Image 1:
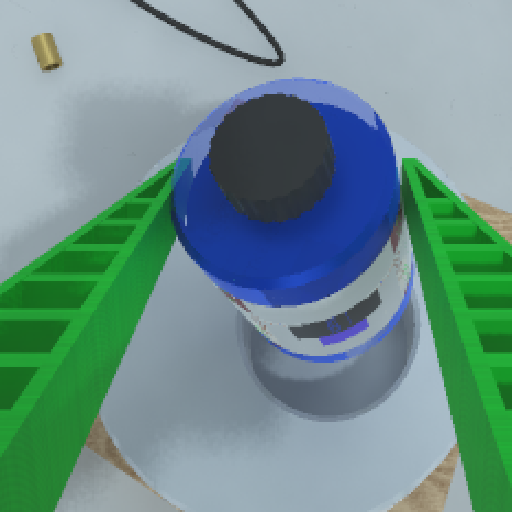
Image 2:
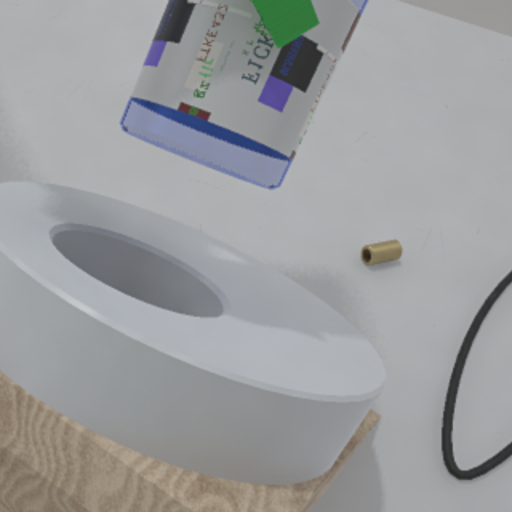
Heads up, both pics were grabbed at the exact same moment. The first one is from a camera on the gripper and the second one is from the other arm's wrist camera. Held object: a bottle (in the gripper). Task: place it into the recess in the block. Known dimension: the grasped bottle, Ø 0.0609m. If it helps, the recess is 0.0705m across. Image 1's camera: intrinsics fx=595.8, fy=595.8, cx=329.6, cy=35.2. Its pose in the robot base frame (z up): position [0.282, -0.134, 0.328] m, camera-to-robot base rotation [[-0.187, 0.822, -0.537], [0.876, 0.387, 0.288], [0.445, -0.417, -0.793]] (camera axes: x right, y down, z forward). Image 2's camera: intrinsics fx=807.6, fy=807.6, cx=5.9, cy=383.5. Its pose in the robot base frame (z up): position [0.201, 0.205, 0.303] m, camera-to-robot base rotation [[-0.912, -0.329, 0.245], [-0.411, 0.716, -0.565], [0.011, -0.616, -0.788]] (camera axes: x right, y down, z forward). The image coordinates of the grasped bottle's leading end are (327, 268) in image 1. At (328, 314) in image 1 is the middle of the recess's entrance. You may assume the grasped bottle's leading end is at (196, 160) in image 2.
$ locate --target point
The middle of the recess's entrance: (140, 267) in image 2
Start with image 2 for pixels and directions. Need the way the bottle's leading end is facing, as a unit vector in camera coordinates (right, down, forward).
[-0.35, 0.89, 0.29]
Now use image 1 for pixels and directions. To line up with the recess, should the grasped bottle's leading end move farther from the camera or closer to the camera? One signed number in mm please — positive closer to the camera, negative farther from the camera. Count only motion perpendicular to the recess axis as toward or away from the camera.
2.0
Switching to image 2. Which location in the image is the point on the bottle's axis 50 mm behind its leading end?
(259, 16)
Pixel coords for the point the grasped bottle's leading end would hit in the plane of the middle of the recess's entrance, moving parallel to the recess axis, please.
(145, 269)
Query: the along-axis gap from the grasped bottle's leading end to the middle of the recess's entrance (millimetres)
43.8 mm
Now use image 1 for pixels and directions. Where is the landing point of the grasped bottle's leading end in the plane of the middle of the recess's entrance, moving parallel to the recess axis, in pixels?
(328, 308)
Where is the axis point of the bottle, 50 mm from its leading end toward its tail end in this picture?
(298, 206)
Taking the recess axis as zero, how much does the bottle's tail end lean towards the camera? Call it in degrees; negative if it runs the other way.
1
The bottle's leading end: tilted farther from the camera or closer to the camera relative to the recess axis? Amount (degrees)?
farther, 1 degree
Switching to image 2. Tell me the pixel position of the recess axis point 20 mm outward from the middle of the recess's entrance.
(162, 219)
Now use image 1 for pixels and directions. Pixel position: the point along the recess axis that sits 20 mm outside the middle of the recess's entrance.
(328, 297)
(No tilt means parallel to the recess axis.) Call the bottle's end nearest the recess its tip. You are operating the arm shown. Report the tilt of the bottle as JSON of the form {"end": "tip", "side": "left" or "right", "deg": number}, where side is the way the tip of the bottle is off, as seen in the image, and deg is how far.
{"end": "tip", "side": "right", "deg": 10}
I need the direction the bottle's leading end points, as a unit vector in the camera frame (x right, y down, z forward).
[0.17, 0.65, 0.74]
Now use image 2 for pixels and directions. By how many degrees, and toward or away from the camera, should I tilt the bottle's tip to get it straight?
10 degrees, away from the camera.
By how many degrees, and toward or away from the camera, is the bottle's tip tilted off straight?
10 degrees, toward the camera.
